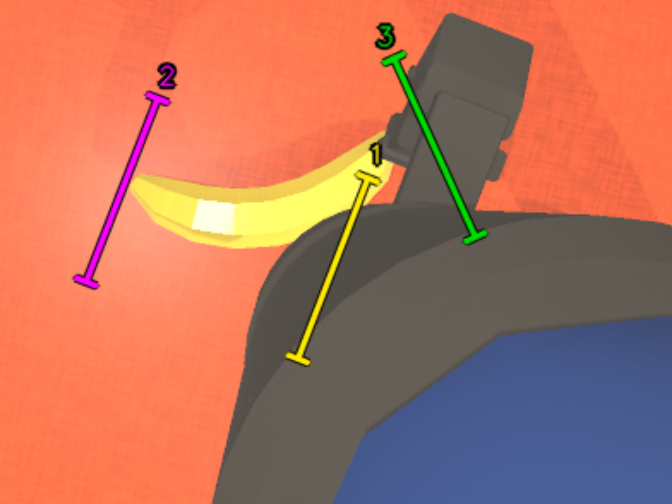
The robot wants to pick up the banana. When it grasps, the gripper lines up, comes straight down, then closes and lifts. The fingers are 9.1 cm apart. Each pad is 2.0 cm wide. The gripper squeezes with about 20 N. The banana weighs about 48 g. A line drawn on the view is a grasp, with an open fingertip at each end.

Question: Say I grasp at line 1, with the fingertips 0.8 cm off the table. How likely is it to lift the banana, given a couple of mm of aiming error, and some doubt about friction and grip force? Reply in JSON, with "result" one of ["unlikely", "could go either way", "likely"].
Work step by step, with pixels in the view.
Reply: Open fingertips: (297, 358) and (368, 178)
Way in: a finger hits the banana at (350, 167).
Answer: {"result": "unlikely"}
